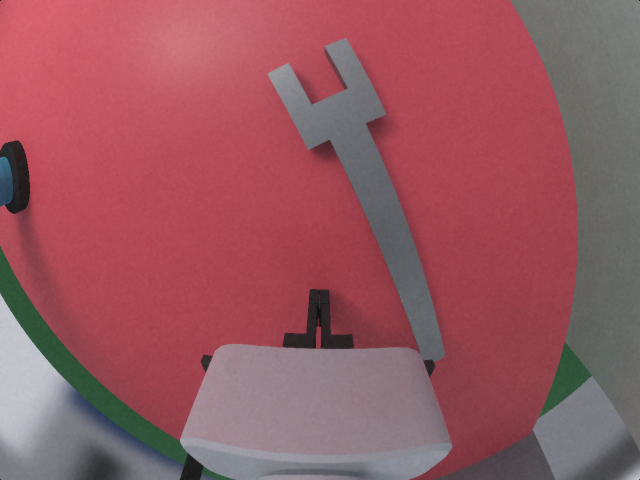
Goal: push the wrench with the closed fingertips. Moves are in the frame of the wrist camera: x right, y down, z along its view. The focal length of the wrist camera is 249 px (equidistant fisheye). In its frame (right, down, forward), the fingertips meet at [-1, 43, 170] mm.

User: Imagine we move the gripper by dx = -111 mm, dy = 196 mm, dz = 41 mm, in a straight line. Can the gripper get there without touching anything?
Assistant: Yes.

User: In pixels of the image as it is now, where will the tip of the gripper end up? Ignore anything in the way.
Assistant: [225, 441]
